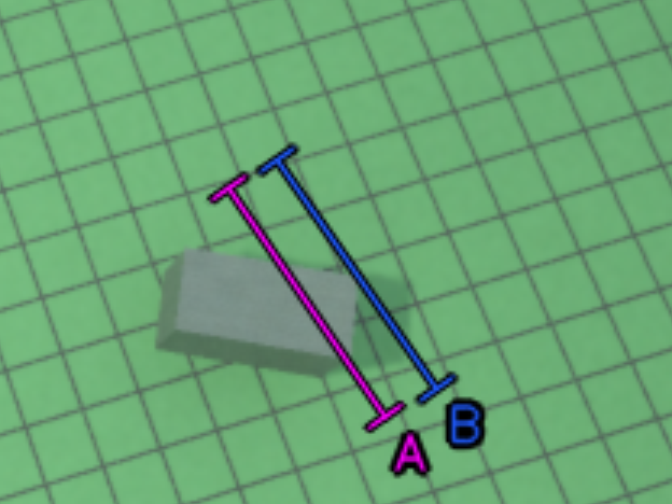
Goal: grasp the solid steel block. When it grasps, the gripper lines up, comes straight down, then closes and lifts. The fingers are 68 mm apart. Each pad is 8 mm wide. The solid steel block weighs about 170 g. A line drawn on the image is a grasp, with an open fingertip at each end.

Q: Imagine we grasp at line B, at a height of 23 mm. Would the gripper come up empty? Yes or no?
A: Yes
